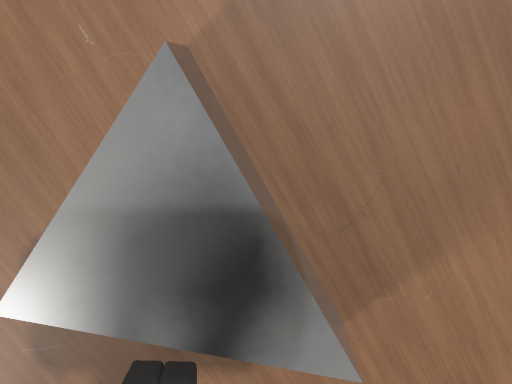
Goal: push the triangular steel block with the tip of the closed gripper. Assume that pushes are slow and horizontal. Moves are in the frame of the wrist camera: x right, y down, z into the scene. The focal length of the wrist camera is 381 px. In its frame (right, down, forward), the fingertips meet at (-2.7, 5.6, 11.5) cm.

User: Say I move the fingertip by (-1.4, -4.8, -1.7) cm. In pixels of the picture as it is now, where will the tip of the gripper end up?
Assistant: (97, 221)

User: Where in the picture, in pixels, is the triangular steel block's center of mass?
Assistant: (187, 242)

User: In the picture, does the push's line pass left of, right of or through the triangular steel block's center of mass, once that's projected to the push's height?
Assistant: Left of it

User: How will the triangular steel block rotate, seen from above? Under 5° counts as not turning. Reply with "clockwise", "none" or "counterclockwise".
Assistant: clockwise
